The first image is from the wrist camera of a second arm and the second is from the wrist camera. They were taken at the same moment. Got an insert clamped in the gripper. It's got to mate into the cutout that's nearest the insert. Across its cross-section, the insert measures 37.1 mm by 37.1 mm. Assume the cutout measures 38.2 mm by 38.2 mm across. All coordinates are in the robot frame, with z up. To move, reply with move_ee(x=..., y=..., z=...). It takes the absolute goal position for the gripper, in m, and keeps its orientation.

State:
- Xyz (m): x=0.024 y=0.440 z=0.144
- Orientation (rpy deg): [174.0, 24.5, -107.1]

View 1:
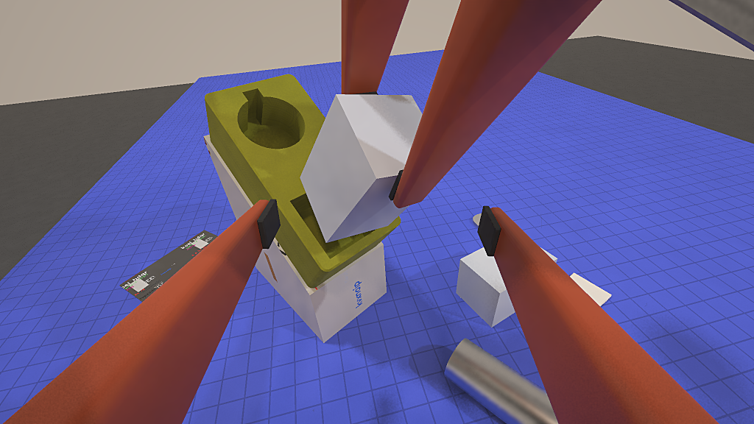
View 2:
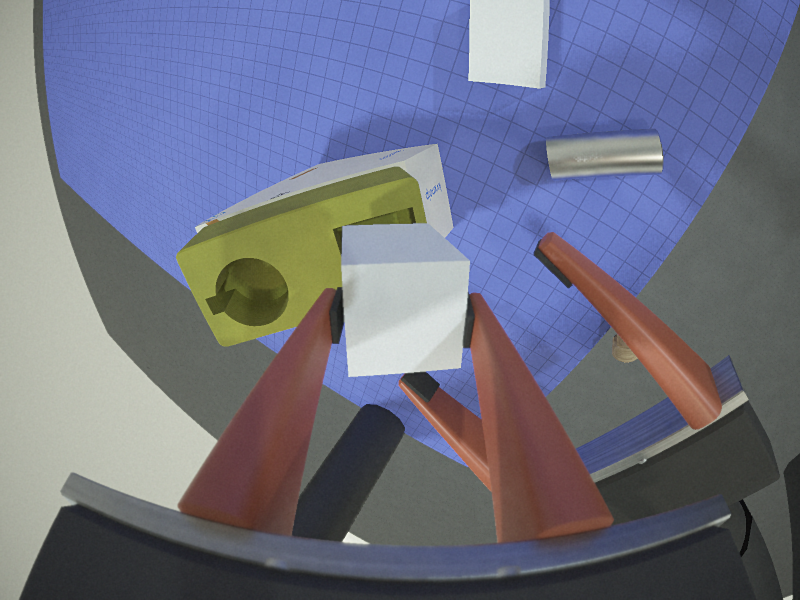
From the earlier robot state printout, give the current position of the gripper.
x=0.024 y=0.440 z=0.144
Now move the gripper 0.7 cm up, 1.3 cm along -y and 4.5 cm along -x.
move_ee(x=-0.021, y=0.427, z=0.151)
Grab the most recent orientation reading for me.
[174.0, 24.5, -107.1]
